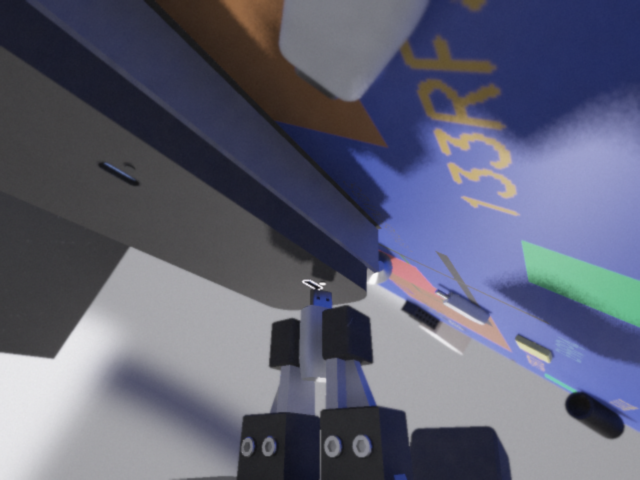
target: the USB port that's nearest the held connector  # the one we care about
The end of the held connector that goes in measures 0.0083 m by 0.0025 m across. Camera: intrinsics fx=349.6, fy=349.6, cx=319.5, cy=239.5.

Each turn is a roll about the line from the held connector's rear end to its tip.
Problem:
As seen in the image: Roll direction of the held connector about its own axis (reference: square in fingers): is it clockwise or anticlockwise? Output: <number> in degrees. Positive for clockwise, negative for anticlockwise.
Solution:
-27

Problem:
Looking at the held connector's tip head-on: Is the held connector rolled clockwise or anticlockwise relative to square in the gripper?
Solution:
clockwise
